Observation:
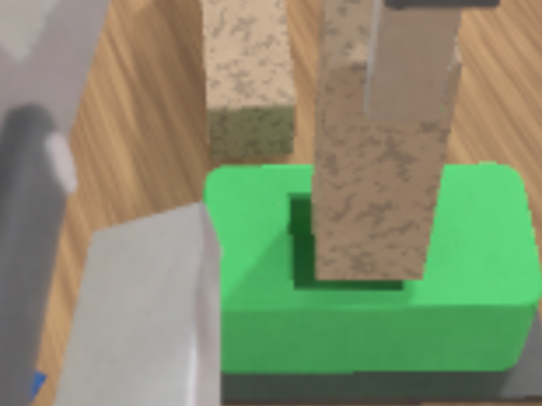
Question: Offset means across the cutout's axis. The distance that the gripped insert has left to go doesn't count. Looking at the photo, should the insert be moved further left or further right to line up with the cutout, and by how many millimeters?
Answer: Further left, 5.7 mm

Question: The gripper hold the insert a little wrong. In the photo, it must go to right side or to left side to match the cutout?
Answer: Left side
